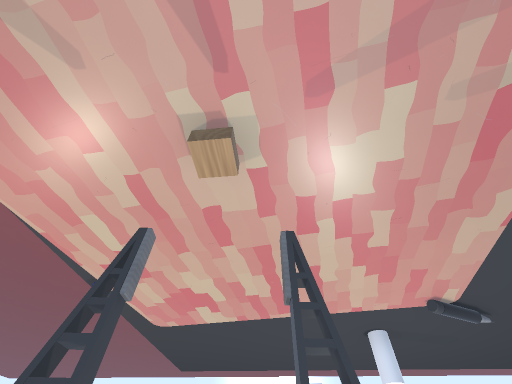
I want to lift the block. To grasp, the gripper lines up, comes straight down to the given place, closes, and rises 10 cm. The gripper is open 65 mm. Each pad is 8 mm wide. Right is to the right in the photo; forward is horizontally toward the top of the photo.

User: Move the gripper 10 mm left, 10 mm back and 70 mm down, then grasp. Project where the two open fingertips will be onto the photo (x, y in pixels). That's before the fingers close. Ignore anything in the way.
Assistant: [175, 167] and [261, 169]

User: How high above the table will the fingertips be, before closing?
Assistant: 6 mm

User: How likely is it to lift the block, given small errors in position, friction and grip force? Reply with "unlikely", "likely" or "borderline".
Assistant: borderline

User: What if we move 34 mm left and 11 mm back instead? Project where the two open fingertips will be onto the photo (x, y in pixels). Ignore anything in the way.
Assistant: [97, 244] and [216, 247]

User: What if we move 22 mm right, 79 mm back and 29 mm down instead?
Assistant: [219, 266] and [298, 268]
